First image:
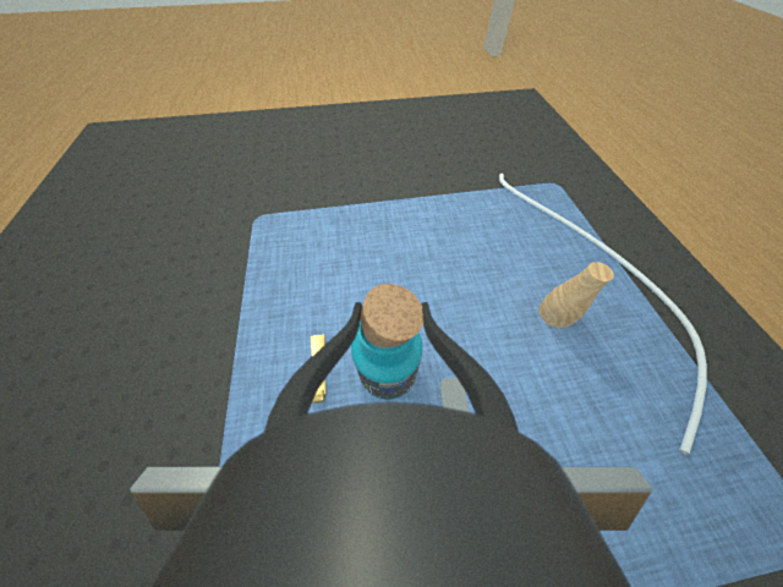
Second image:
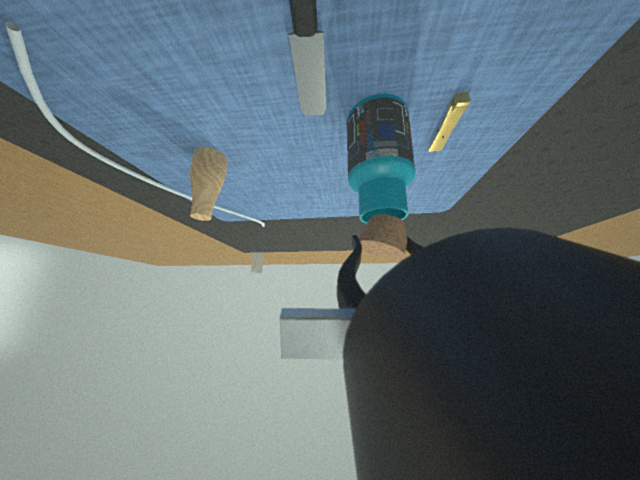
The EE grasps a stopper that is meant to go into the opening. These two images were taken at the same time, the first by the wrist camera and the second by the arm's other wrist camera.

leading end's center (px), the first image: (382, 327)
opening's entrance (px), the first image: (386, 326)
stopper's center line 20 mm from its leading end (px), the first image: (392, 312)
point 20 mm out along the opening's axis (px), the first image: (385, 312)
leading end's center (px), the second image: (387, 222)
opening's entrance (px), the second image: (383, 216)
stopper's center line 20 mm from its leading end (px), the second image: (381, 246)
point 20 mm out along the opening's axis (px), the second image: (384, 241)
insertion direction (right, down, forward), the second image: [0.01, -0.96, 0.27]
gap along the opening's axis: 6 mm
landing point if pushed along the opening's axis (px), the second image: (387, 215)
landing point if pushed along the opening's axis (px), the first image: (382, 331)

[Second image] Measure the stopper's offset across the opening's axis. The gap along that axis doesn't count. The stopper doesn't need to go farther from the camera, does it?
Yes, it does.

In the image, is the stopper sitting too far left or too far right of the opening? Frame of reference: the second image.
Right

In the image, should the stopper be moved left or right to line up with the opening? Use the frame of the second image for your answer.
Left

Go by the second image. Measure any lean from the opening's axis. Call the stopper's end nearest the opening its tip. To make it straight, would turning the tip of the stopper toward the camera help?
Yes

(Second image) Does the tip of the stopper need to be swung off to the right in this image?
No.

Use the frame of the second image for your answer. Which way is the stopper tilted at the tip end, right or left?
Right

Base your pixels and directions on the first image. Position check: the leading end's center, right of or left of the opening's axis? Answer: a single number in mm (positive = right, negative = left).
-2

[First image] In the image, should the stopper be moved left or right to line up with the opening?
Right
